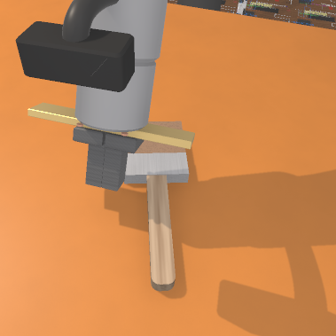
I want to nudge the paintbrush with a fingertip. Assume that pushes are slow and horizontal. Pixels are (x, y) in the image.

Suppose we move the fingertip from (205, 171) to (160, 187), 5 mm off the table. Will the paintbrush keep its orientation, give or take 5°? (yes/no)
no
